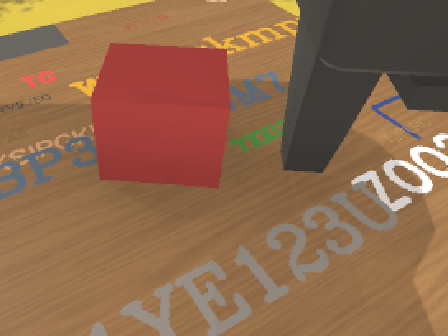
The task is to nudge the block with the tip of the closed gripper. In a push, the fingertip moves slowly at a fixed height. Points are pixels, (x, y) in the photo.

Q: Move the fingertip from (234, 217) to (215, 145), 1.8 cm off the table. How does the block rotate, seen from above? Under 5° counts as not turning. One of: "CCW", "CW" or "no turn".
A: CCW
